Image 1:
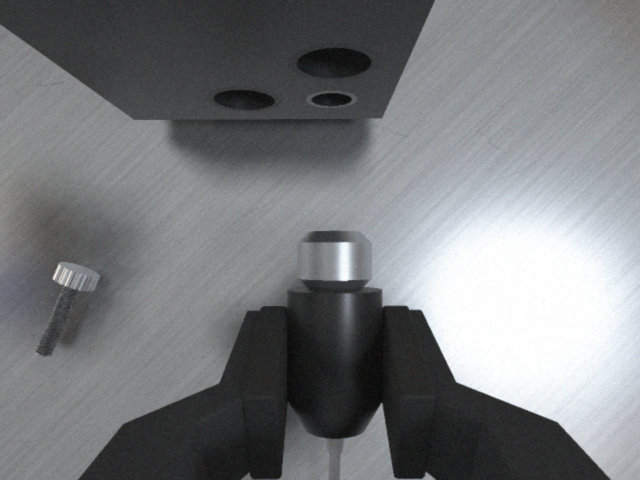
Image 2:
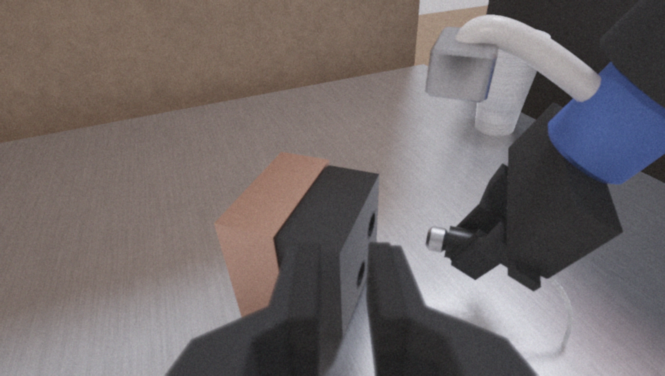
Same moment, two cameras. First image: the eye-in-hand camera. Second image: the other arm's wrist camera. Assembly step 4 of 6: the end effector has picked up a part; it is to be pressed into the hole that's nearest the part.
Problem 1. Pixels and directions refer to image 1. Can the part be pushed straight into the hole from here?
Yes. It's lined up and straight, so guide it straight in.
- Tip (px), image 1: [334, 231]
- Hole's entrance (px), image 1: [333, 64]
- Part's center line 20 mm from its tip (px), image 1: [334, 314]
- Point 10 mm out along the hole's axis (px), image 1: [334, 104]
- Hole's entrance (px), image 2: [371, 225]
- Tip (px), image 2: [427, 237]
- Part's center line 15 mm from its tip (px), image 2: [448, 241]
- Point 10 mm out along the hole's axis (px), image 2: [384, 227]
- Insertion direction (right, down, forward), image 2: [-0.93, -0.18, 0.31]
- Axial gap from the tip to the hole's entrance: 41.5 mm
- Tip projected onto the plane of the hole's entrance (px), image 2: [371, 225]
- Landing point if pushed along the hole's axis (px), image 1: [333, 64]
